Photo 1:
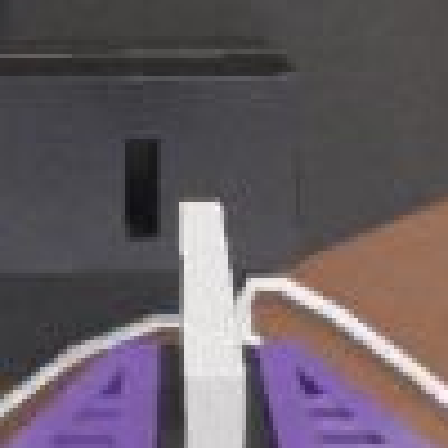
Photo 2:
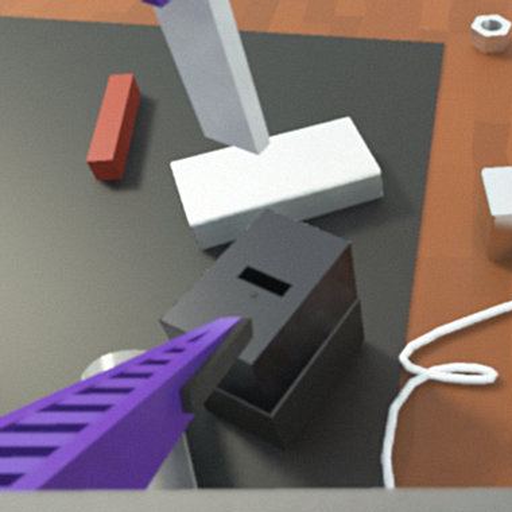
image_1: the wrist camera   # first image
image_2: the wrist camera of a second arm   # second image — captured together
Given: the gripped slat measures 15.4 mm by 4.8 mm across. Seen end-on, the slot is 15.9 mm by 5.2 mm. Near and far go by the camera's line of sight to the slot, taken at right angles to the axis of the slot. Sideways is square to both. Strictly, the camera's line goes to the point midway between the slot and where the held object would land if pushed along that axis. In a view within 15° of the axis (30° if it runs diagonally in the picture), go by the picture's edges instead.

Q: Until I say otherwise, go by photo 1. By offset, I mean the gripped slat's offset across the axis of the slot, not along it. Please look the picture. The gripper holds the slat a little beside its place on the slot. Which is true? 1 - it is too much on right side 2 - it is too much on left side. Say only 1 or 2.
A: 1

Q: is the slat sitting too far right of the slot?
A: yes

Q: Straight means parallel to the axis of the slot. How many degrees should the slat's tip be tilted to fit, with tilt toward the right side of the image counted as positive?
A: -4°

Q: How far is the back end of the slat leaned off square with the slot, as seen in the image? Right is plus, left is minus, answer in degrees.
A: -4°
